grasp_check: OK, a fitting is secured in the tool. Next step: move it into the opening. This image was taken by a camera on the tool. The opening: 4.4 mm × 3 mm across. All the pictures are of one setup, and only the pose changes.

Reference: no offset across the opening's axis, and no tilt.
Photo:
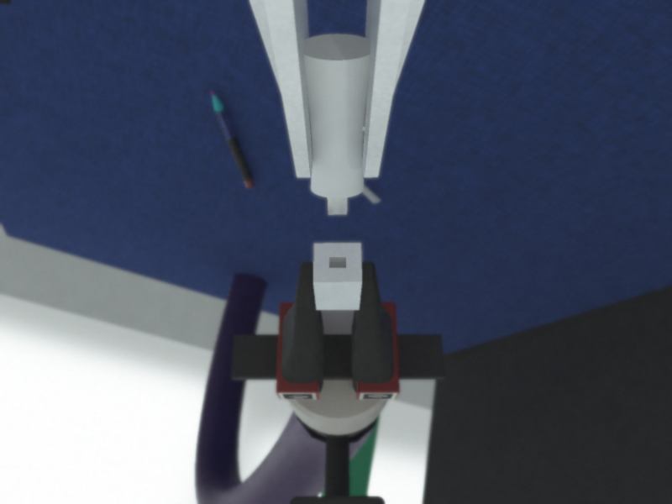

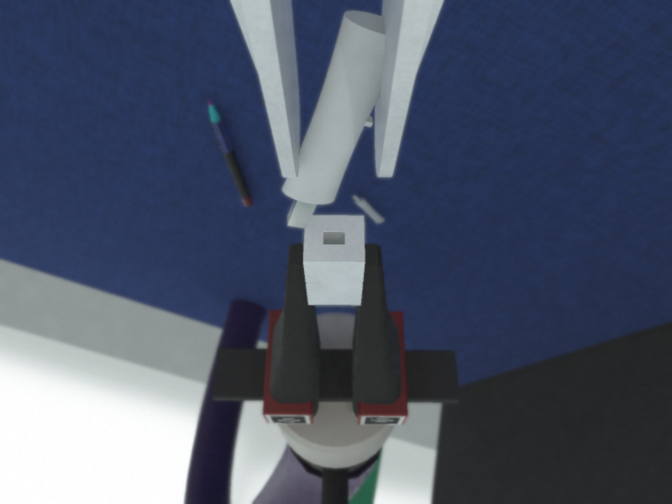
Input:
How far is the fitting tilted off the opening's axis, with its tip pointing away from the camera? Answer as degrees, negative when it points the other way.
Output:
-8

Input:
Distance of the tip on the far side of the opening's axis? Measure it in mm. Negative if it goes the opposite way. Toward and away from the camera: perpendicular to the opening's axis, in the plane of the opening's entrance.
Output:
3.3

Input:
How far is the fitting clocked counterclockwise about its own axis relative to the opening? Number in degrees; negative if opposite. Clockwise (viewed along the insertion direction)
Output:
2

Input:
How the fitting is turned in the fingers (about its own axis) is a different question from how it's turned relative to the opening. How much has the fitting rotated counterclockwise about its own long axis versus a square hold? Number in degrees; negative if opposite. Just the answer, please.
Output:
3

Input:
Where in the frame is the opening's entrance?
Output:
(334, 237)

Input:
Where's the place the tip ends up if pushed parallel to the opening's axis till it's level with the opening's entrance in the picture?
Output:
(297, 226)

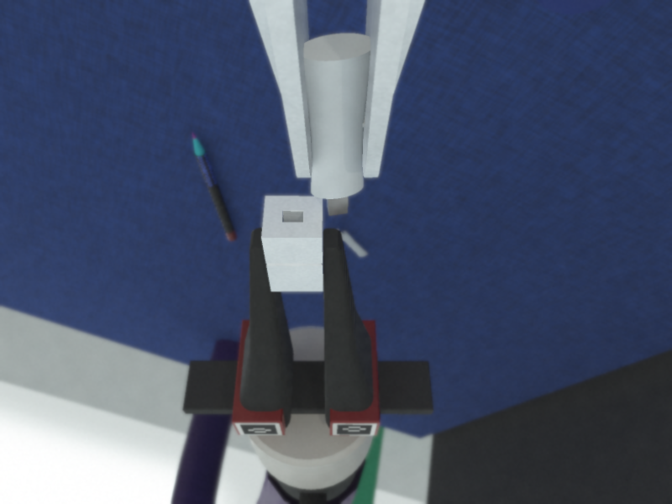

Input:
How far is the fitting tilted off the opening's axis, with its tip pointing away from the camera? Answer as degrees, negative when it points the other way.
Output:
9

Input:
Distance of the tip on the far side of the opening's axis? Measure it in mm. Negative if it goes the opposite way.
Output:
1.1

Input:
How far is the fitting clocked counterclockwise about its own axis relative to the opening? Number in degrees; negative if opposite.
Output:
9

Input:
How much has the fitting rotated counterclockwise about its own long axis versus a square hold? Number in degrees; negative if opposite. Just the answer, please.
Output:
9

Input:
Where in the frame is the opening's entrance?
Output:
(292, 216)

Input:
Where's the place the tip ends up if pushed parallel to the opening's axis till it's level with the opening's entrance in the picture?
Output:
(337, 210)

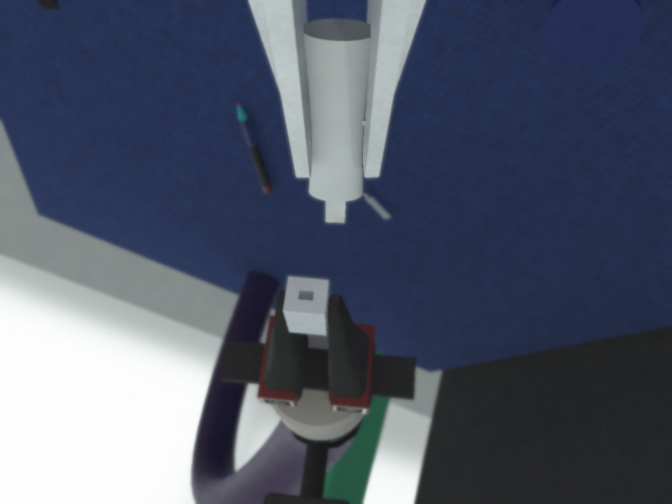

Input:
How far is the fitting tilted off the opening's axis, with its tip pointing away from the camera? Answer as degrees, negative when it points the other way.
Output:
-6

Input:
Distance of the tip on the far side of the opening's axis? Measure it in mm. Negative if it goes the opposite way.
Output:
-2.6

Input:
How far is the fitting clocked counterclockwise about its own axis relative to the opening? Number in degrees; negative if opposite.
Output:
4

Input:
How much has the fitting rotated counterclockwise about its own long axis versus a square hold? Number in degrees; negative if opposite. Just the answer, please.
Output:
-2

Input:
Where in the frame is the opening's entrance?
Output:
(306, 295)

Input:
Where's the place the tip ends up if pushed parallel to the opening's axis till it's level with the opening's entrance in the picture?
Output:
(336, 300)

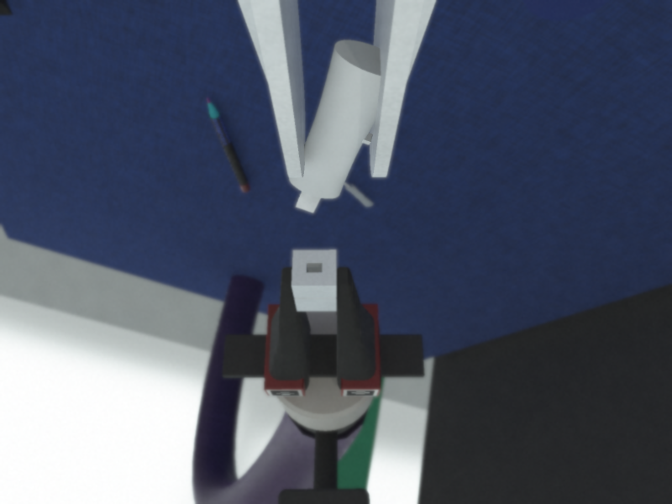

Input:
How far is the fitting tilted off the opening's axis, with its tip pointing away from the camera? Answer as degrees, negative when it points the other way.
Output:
4

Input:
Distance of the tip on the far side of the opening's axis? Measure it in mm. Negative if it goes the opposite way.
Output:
-3.0

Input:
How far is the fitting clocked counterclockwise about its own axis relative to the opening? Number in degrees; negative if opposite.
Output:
-13

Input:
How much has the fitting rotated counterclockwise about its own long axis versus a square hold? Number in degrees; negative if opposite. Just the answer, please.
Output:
-14

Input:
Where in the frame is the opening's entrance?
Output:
(314, 267)

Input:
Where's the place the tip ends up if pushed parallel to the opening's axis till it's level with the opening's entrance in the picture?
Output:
(313, 277)

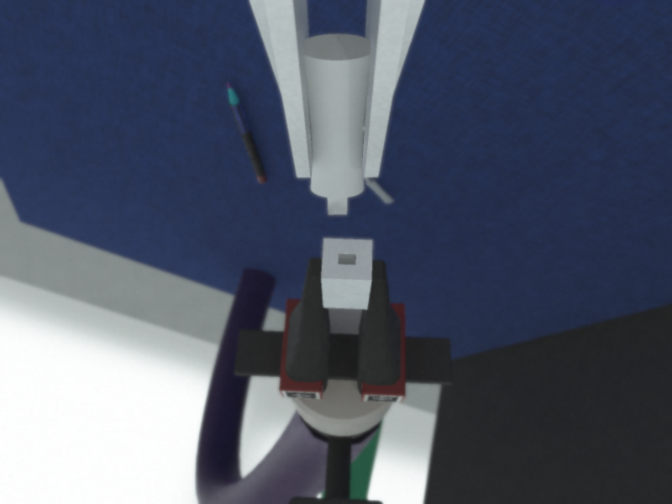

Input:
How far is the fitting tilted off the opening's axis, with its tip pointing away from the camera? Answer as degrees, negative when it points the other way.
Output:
0

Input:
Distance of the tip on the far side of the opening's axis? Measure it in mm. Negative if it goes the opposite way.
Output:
1.0

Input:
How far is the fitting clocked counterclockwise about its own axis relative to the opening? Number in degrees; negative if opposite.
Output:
3

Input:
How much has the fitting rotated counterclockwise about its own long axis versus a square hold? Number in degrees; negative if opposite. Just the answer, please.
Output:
0

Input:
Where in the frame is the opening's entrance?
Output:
(347, 258)

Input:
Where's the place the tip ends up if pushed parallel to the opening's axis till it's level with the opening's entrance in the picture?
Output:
(337, 254)

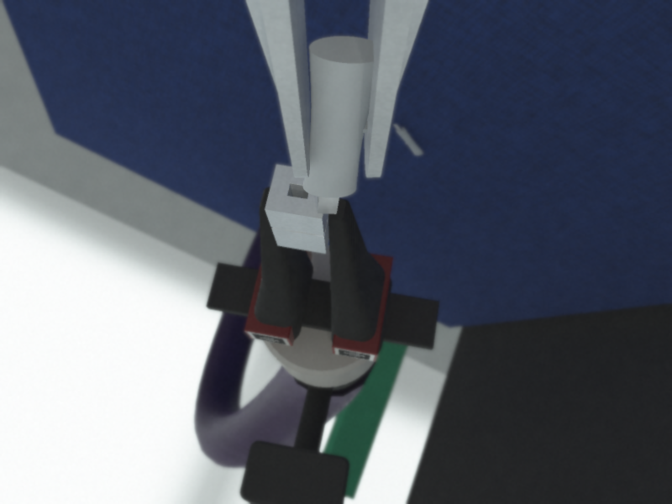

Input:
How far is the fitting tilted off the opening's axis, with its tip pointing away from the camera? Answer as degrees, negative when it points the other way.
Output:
-3

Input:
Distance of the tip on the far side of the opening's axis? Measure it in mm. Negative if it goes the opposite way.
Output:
-5.3

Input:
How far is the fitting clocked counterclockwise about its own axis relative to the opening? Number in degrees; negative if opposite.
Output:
11

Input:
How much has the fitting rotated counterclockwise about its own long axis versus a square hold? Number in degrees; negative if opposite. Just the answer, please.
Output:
0

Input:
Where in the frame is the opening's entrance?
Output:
(298, 190)

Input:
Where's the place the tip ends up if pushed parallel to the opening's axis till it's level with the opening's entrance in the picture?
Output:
(327, 209)

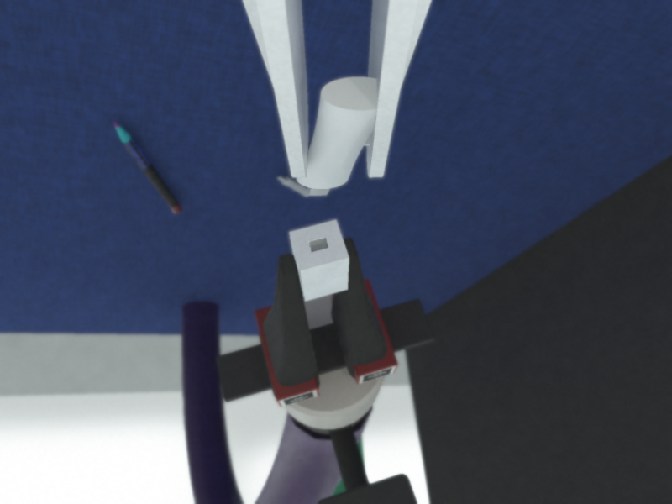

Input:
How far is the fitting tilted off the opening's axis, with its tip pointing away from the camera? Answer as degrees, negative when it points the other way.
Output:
15

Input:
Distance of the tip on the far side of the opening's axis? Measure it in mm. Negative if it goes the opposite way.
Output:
2.8

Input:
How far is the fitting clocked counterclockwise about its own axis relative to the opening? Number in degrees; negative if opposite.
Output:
-11

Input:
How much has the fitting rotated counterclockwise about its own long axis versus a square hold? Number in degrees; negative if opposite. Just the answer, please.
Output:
4

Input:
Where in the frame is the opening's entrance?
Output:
(318, 244)

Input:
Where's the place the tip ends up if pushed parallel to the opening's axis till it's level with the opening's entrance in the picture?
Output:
(319, 234)
